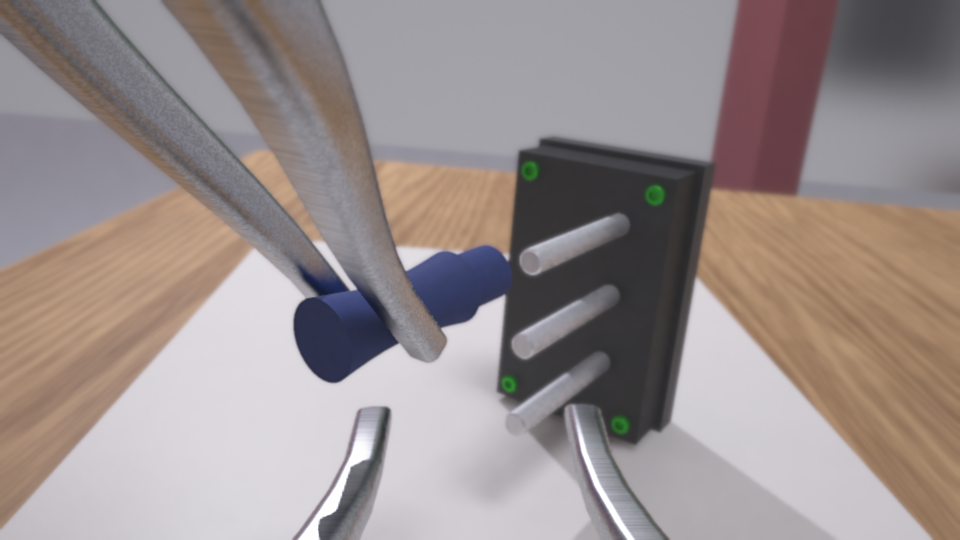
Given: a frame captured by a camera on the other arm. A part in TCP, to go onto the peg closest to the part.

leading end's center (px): x=490, y=271
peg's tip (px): x=530, y=262
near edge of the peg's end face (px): x=538, y=258
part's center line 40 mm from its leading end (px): x=351, y=328
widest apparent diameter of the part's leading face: 56 px
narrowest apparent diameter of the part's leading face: 41 px
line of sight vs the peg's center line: 33.3 degrees
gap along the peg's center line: 16.2 mm
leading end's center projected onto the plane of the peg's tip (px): x=528, y=256
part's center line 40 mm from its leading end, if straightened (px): x=365, y=322
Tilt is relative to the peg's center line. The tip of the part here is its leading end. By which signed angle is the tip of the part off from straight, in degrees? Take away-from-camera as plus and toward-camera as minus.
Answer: -5.9°
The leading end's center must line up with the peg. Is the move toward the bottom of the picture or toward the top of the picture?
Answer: down
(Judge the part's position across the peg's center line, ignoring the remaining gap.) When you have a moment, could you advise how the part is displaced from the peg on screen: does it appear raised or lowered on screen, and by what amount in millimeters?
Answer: Raised, 1.5 mm
